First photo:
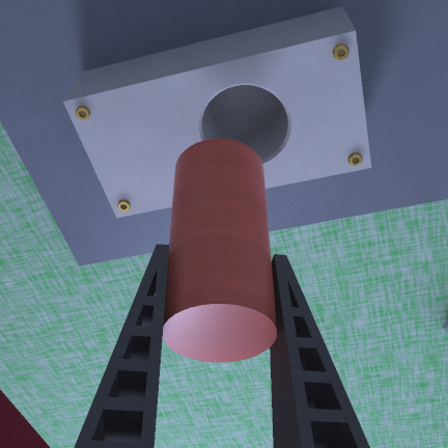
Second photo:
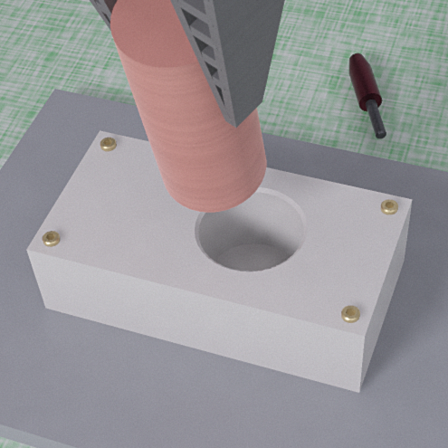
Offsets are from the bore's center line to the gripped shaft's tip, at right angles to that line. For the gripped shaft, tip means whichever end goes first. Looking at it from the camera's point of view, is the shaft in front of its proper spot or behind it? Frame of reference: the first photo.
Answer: behind
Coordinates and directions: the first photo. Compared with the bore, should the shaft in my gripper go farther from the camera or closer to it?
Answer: It should go closer to the camera.
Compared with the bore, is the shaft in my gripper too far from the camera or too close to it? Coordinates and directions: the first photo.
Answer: It's too far from the camera.
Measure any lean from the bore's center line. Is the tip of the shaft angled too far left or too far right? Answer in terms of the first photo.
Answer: Too far left
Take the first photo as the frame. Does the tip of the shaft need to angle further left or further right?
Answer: Further right
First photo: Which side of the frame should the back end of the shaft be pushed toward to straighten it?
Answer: Left
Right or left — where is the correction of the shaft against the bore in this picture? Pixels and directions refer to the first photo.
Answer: Right
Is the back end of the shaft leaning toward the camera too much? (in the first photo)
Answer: No
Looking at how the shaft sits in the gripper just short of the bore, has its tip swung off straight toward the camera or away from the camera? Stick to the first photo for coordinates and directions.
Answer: Its tip has swung 12° toward the camera.
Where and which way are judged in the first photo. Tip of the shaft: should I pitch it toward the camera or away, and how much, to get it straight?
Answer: Away, 12°
